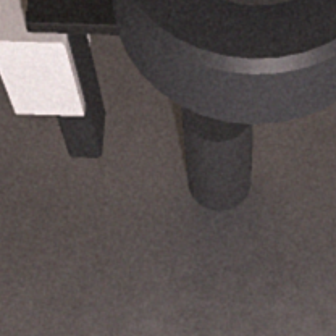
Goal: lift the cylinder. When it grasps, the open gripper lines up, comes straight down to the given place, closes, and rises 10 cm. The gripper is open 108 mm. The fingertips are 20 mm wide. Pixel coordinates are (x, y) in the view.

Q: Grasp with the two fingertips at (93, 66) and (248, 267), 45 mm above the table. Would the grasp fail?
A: Yes
